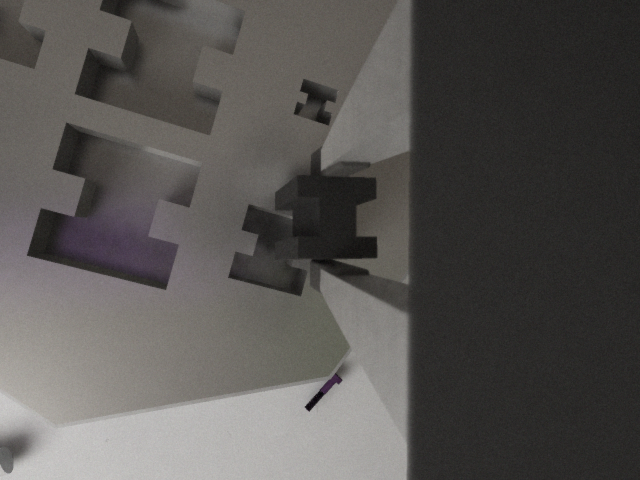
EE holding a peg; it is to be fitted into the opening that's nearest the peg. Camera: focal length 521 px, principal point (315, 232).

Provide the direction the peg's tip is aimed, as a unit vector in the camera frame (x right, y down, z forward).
[-0.25, 0.06, 0.97]
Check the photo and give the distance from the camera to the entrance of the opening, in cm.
18.4 cm
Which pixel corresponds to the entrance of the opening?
(275, 250)
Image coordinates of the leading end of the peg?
(307, 226)
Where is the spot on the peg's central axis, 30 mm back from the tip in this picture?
(331, 219)
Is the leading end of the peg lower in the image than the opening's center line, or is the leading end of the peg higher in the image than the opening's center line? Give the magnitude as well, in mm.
higher, 8.5 mm
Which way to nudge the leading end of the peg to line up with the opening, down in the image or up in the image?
down
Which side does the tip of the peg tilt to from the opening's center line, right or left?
left
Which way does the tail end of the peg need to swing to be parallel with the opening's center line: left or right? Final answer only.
left
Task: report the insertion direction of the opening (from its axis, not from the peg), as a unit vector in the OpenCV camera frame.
[-0.18, -0.01, 0.98]
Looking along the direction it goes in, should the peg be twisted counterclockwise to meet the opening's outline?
No.
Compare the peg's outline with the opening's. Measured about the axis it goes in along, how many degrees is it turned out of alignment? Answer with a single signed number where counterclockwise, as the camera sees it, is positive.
+15 degrees
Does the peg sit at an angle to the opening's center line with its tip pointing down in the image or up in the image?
down
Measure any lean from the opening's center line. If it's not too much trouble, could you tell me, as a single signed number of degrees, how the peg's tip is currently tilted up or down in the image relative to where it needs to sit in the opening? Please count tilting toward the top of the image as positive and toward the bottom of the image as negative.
-4°
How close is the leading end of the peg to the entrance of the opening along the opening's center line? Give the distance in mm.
Can't tell exactly from nearly end-on: about 0 to 17 mm. A side view would help.
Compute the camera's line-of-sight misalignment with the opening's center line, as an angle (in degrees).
7°
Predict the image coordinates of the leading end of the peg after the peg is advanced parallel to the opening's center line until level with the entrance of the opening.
(306, 226)
